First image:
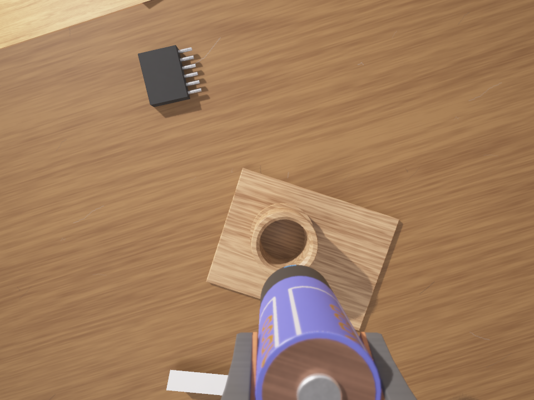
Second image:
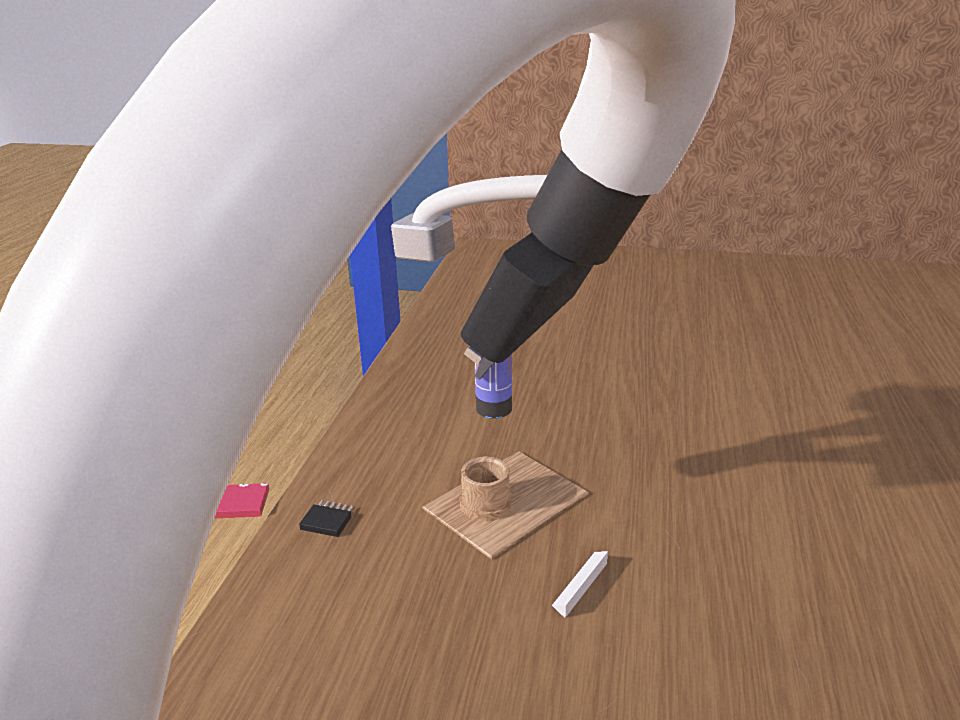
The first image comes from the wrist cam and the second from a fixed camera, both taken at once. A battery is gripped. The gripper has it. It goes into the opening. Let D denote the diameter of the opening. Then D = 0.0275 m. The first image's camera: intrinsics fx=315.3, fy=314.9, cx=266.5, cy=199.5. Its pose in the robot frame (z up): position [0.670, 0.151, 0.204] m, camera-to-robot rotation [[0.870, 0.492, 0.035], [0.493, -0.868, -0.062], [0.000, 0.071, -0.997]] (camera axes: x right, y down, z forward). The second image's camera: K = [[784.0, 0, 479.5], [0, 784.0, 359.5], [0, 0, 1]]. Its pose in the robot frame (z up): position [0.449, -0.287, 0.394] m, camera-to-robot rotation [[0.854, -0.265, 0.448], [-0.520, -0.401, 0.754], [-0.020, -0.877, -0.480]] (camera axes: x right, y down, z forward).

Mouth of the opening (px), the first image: (284, 245)
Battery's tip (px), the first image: (296, 299)
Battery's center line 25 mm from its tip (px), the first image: (304, 333)
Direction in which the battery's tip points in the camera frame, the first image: [0.00, -0.07, 1.00]
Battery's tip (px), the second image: (494, 409)
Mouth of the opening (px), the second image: (485, 470)
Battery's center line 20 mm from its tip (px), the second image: (493, 385)
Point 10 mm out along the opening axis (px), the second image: (485, 459)
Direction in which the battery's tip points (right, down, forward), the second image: [0.02, 0.88, 0.48]
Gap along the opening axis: 56.5 mm
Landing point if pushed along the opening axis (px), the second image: (494, 472)
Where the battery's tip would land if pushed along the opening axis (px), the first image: (286, 259)

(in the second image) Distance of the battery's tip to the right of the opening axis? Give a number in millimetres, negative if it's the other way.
7.3

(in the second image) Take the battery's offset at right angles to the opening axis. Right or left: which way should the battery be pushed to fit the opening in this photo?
It should be pushed to the left.

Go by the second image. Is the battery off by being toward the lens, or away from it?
Toward the lens, 2.9 mm.

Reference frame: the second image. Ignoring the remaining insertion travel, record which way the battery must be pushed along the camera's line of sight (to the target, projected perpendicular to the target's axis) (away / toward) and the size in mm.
Away, 2.9 mm
